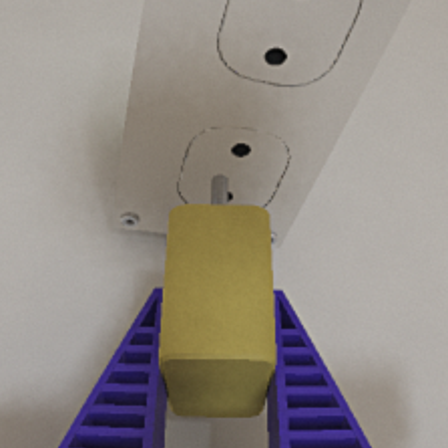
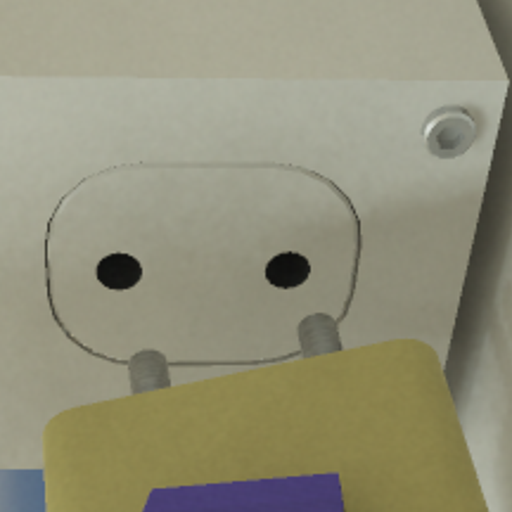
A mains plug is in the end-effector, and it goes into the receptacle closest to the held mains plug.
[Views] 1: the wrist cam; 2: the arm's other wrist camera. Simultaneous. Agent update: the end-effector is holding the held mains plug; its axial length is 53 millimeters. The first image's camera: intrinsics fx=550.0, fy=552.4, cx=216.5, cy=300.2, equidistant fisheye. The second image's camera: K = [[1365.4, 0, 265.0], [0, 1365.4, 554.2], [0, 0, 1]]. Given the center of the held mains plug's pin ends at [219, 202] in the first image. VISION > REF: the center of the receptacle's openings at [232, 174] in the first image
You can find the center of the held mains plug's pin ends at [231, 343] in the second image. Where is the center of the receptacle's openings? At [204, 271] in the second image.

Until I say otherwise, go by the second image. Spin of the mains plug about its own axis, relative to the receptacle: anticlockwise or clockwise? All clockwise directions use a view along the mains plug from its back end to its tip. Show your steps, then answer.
Across its tip, its midline runs from [129, 365] to [334, 321]
Matched to the receptacle, that would run from [126, 347] to [334, 339]
So it's rolled about 13° anticlockwise
Final answer: Anticlockwise
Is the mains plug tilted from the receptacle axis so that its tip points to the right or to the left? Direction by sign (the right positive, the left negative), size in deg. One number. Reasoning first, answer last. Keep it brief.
Tip at [231, 343]
10 mm back along its center line: [243, 406]
If it were straight, that would be at [239, 405]
The difference has a component of 3.7 px to the right
At about 9.47 px/mm, that's 3.7 / 9.47 = 0.4 mm
Its back end leans asin(0.4 / 10) = 2° that way, so its tip points to the left
Final answer: -2
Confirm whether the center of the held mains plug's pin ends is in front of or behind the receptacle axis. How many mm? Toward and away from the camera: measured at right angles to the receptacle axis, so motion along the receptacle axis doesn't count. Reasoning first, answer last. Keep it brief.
The second image: tip at [231, 343], receptacle at [204, 271]
The first image: tip at [219, 202], receptacle at [232, 174]
Let g be the gap along the axis, d the offset away from the second image's camera, and s the offset to the right in the second image
s ≈ 2.0 mm
In the second image it looks 8.1 mm out along the axis: 0.62 g + 0.79 d - 0.01 s = 8.1
In the first image it looks 7.3 mm out along the axis: 0.72 g - 0.09 d + 0.69 s = 7.3
Solving: g = 8.7 mm, d = 3.5 mm
Final answer: Behind, 3.5 mm
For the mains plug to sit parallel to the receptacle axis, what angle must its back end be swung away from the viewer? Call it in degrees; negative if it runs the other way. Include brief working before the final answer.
If it were straight, the mains plug would be seen about 41° from end-on
It's seen about 42° from end-on
Its back end leans 42 - 41 = 1° away from the viewer, so its tip points toward the viewer
Final answer: -1
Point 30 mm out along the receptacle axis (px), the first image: [235, 263]
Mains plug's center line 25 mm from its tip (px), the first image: [218, 282]
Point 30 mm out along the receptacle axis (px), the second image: [226, 462]
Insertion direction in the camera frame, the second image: [-0.10, -0.76, 0.64]
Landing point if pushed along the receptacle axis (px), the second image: [224, 293]
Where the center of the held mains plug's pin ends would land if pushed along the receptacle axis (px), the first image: [219, 178]
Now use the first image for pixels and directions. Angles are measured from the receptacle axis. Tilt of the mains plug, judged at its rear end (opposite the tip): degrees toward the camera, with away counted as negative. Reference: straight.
-2°
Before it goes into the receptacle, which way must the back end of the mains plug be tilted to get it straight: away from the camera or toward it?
The back end must be tilted 2° toward the camera.
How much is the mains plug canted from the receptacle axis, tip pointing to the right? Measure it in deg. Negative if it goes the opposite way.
1
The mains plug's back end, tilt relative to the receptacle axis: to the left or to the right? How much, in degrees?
Left, 1°
